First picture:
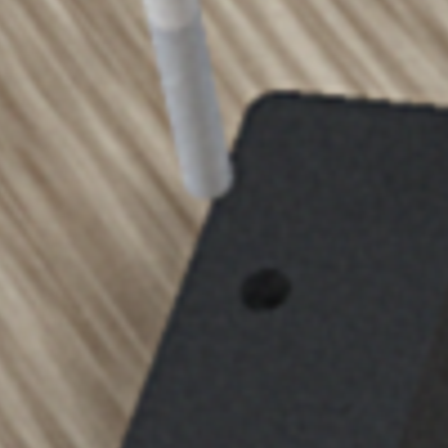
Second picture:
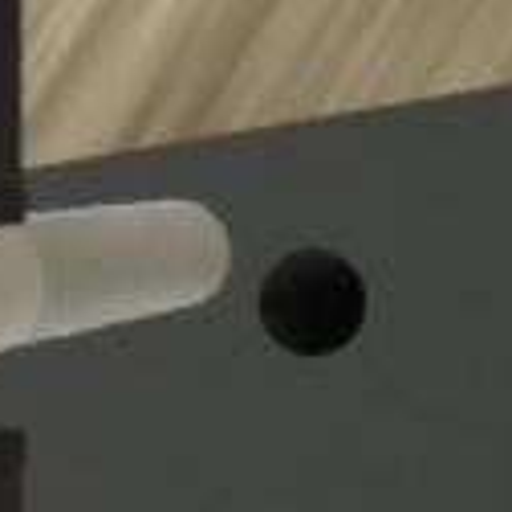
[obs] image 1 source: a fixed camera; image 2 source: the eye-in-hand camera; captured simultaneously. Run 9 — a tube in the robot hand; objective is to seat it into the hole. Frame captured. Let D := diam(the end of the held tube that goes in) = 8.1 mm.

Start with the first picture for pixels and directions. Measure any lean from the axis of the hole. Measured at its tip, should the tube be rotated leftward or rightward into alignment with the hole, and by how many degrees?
Rightward, 5.5°

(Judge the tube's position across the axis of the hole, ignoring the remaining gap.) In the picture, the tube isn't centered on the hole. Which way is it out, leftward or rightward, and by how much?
Leftward, 2 mm

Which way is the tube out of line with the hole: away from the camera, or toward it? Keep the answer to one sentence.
It is out of line toward the camera.

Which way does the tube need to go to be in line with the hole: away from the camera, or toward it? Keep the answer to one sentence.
It needs to go away from the camera.

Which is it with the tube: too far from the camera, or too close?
Too close to the camera, 2 mm.

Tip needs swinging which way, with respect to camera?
Toward the camera.
